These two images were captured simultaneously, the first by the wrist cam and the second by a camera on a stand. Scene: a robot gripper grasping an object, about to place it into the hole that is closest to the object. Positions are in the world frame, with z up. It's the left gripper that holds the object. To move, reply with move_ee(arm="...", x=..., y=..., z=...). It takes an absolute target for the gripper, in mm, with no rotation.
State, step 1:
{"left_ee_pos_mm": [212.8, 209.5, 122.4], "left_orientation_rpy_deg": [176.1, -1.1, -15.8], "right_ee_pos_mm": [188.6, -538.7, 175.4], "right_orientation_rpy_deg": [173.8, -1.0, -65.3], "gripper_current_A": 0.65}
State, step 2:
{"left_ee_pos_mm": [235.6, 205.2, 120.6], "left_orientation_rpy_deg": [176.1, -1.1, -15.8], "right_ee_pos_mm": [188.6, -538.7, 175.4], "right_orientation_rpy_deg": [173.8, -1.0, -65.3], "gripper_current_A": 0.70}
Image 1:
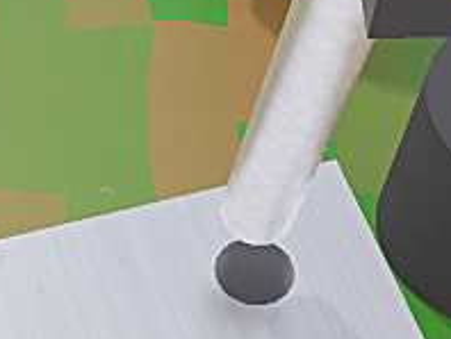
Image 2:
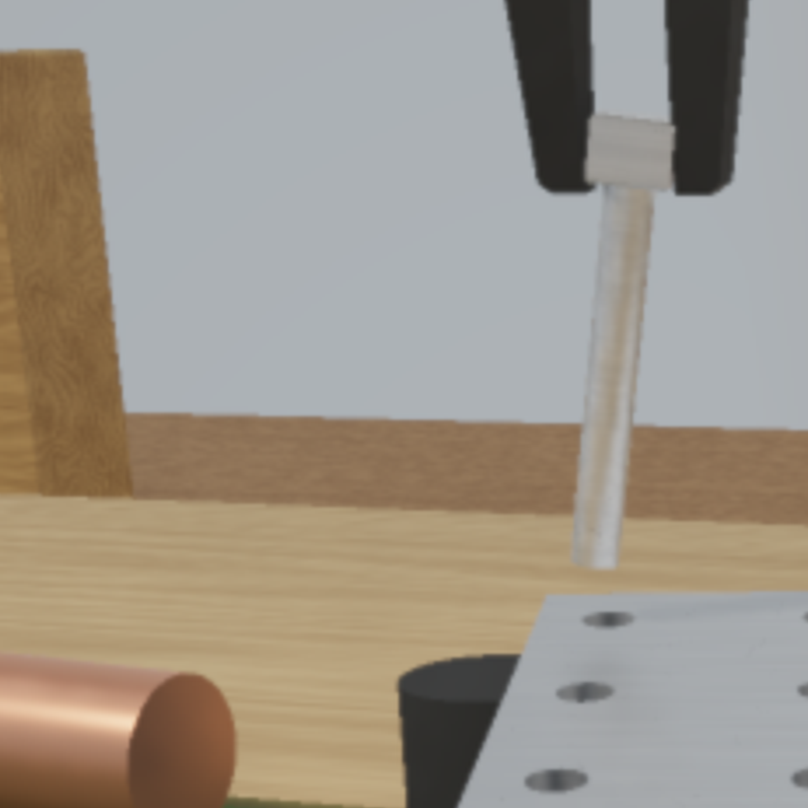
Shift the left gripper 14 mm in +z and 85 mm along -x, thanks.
move_ee(arm="left", x=150.6, y=205.2, z=134.6)
